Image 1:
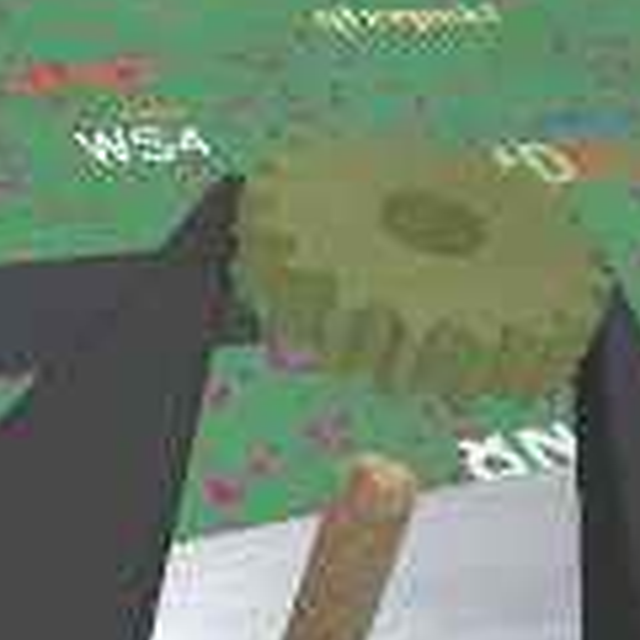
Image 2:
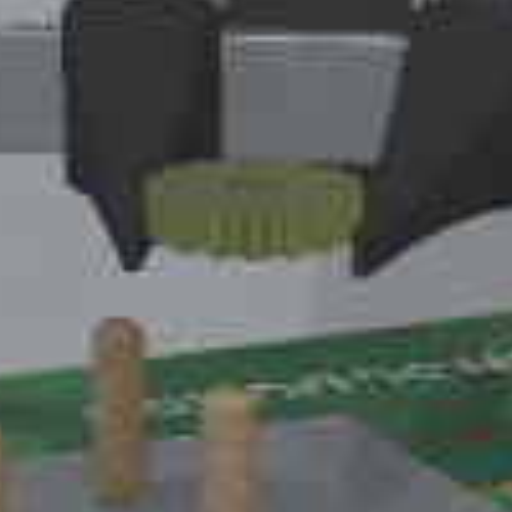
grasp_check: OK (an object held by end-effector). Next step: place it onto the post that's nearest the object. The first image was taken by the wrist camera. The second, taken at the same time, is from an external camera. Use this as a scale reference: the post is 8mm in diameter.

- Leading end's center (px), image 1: [409, 292]
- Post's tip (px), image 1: [380, 474]
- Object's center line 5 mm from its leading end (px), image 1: [425, 243]
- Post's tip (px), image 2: [228, 391]
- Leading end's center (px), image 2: [253, 232]
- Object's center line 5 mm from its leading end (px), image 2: [253, 198]
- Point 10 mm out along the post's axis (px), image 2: [228, 324]
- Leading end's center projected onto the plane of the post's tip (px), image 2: [253, 385]
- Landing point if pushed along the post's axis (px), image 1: [345, 490]

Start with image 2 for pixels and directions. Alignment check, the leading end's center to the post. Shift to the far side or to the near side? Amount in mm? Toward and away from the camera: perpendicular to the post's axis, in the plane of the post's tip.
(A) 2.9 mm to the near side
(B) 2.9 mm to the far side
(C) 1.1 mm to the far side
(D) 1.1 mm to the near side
A

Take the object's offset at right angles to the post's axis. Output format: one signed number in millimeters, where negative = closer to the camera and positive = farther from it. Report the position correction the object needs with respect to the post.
-2.9

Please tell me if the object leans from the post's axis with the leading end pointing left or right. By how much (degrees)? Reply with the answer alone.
0 degrees

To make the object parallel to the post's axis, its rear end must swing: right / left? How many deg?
0 degrees
